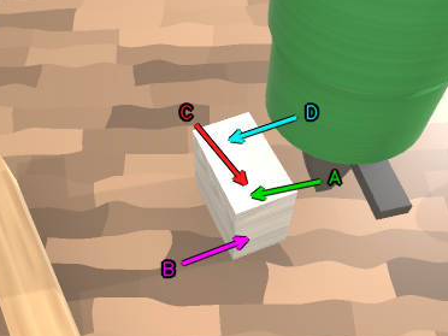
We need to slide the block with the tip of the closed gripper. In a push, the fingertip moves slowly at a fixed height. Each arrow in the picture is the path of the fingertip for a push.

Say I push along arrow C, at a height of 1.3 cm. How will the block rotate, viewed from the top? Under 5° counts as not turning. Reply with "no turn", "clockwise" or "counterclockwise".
clockwise
